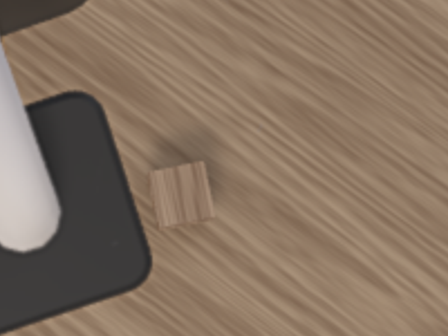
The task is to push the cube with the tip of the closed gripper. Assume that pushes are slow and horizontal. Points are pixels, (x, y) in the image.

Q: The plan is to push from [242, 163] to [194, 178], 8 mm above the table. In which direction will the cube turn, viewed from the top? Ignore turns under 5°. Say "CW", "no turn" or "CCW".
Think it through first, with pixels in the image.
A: In the image, it goes mostly left.
The center of mass is at [180, 196].
The push's line passes above the center of mass.
Pushing left, above the center of mass, turns it counterclockwise.
Answer: CCW
